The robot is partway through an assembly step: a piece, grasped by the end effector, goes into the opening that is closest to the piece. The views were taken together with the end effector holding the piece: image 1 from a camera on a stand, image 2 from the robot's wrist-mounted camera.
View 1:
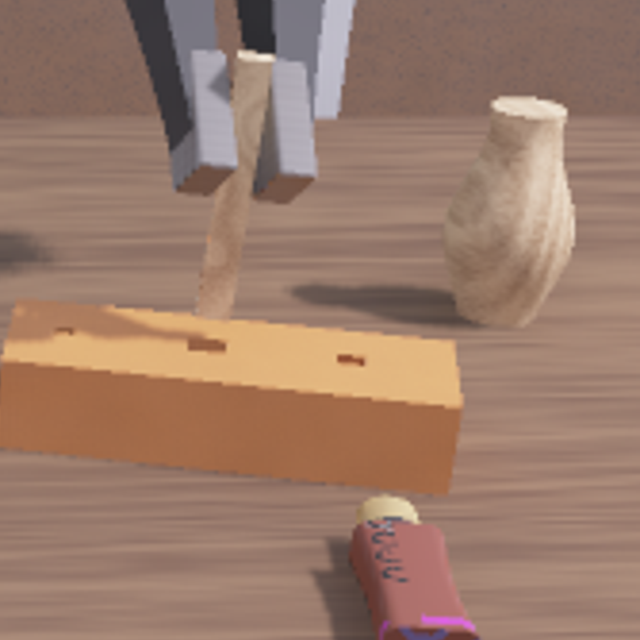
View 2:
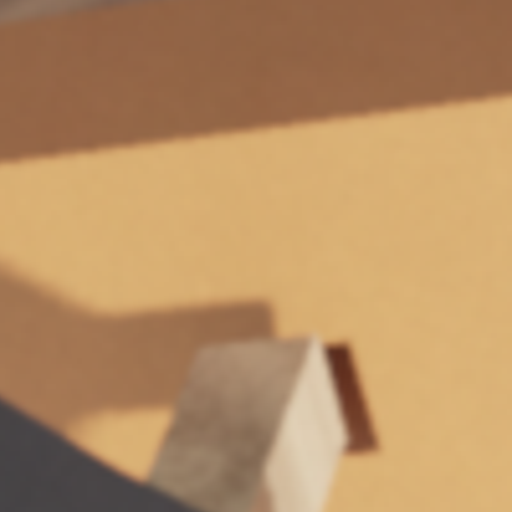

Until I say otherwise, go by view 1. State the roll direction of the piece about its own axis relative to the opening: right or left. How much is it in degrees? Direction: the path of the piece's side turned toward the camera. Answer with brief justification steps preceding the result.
Across its tip, its midline runs from (195, 312) to (230, 317)
Matched to the opening, that would run from (195, 312) to (230, 317)
So it's rolled about 0°
=> 0 degrees

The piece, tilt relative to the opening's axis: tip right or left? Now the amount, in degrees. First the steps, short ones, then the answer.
Tip at (213, 315)
50 mm back along its center line: (252, 75)
If it were straight, that would be at (243, 76)
The difference has a component of 8.6 px right
At about 5.07 px/mm, that's 8.6 / 5.07 = 1.7 mm
Its tail end leans asin(1.7 / 50) = 2° that way, so its tip points left
=> 2 degrees left

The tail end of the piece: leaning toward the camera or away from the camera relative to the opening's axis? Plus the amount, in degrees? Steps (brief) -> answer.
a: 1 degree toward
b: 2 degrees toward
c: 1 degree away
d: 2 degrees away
If it were straight, the piece would be seen about 72° from end-on
It's seen about 74° from end-on
Its tail end leans 74 - 72 = 2° away from the camera, so its tip points toward the camera
=> d

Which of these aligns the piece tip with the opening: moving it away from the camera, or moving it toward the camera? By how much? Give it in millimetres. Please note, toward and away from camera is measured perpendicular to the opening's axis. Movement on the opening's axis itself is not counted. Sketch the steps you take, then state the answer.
View 1: tip at (213, 315), opening at (207, 345)
View 2: tip at (273, 393), opening at (302, 403)
Let g be the gap along the axis, d the offset away from view 1's camera, and s the offset to the right in view 1
s ≈ 0.4 mm
In view 1 it looks 6.2 mm out along the axis: 0.95 g + 0.33 d = 6.2
In view 2 it looks 0.1 mm out along the axis: 0.6 g - 0.68 d - 0.41 s = 0.1
Solving: g = 5.1 mm, d = 4.1 mm
=> 4.1 mm toward

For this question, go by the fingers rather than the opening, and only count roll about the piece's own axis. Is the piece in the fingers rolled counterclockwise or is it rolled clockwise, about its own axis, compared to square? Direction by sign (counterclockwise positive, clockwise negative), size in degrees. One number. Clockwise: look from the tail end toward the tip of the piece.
-25
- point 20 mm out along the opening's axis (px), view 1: (219, 252)
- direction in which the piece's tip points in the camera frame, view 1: [-0.08, 0.91, 0.40]
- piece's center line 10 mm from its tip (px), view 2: (236, 488)
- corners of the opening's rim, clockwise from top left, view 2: (222, 354), (350, 340), (382, 452), (257, 464)
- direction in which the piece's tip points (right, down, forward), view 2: [0.20, -0.63, 0.75]
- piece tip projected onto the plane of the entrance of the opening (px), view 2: (292, 344)
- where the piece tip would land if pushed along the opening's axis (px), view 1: (210, 338)
